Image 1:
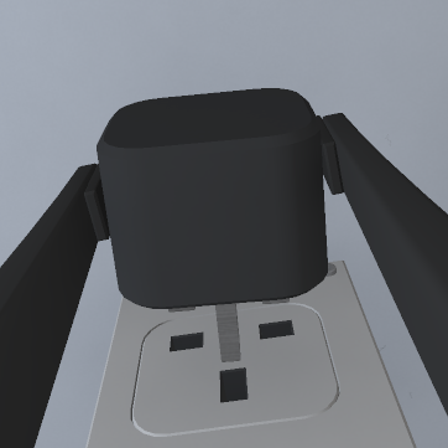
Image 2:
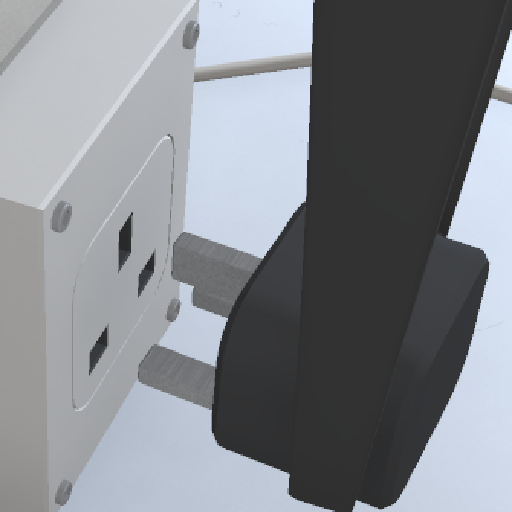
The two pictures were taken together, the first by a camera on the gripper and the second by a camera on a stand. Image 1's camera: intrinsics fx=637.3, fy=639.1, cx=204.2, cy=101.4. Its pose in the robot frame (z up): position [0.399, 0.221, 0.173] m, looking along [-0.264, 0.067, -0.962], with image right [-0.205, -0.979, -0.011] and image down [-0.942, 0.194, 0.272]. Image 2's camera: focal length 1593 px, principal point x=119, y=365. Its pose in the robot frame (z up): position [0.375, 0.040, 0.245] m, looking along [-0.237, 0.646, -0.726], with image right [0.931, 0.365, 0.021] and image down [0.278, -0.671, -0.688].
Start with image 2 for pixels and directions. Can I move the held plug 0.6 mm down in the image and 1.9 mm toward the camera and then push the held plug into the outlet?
Not yet. That move goes the wrong way. Swing the held plug's tail end 2° up in the image and 3° away from the camera, pivoting on its tip. Shift the held plug 0.6 mm down in the image and 1.9 mm away from the camera. Then guide it straight in.
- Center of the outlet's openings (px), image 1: x=232, y=361
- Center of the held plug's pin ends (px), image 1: x=229, y=328
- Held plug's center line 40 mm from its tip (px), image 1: x=212, y=160
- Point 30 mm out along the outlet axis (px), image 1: x=211, y=244
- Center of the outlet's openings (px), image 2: x=124, y=273
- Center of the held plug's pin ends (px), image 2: x=174, y=285
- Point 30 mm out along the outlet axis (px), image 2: x=281, y=323
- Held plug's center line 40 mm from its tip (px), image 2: x=386, y=362
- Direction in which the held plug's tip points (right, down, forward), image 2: [-0.89, -0.34, 0.31]
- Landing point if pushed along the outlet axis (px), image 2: x=122, y=269
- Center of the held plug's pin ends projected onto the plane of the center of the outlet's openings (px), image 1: x=236, y=366
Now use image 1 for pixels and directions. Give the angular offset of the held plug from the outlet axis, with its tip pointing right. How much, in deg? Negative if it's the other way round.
-4
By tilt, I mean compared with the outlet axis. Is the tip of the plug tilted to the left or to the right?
The tip is tilted to the left.
